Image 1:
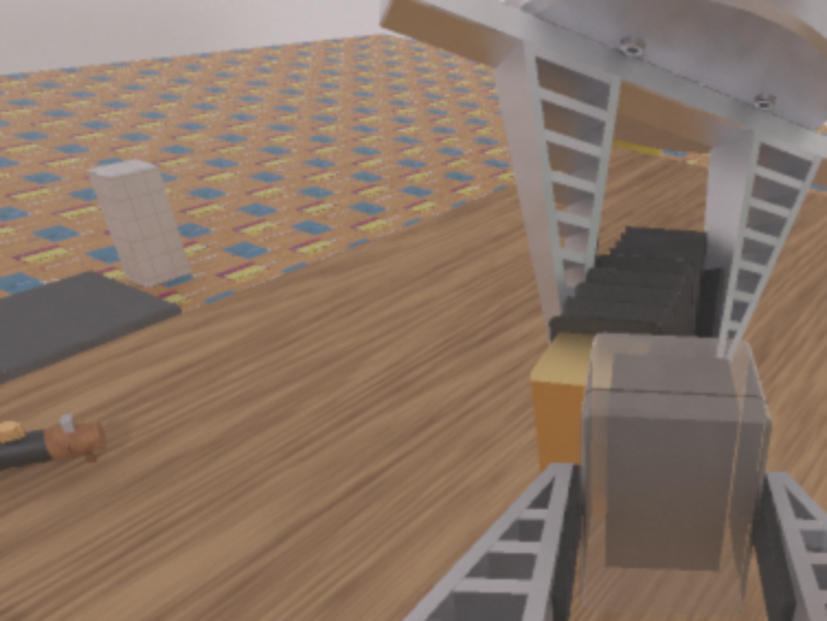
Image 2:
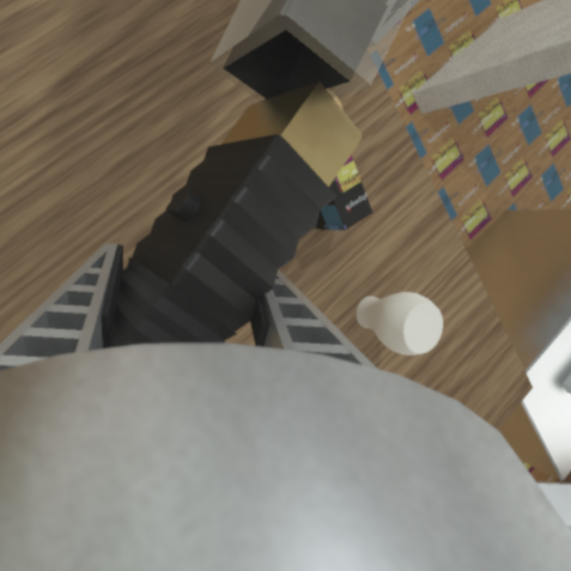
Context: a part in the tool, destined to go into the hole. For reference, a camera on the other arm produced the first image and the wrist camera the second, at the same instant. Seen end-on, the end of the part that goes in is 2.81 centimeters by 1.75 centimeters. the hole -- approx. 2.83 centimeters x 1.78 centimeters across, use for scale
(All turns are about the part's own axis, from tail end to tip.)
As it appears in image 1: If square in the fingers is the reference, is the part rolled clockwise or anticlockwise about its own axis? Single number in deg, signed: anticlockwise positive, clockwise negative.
24.2
